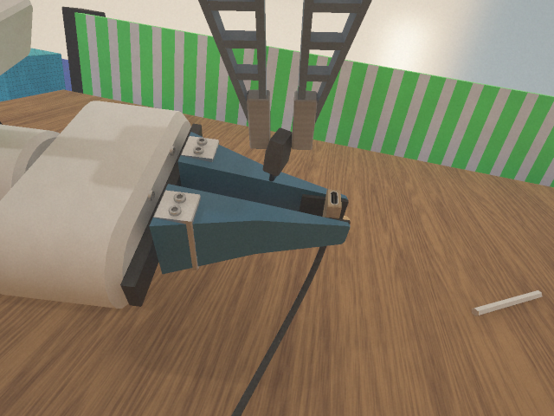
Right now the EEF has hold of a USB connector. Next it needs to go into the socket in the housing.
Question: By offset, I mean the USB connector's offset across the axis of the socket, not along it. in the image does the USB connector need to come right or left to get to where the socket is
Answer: right

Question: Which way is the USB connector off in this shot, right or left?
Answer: It's off to the left.

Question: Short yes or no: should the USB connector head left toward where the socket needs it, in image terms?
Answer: No

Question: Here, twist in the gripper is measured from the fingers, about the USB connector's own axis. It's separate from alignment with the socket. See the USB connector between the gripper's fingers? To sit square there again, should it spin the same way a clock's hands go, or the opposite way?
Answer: It should spin the opposite way to a clock's hands, by 21.6°.

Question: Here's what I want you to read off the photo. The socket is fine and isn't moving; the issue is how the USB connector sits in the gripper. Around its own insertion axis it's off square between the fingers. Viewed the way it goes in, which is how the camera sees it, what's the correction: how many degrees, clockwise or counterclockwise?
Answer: 21.6 degrees counterclockwise

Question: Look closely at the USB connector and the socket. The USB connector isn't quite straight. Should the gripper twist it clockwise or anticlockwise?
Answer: anticlockwise

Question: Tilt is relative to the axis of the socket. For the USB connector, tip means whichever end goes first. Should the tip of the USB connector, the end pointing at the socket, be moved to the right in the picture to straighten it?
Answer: Yes

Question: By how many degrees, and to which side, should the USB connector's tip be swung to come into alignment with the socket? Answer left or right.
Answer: 7.4 degrees, right

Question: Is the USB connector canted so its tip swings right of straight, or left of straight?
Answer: Left
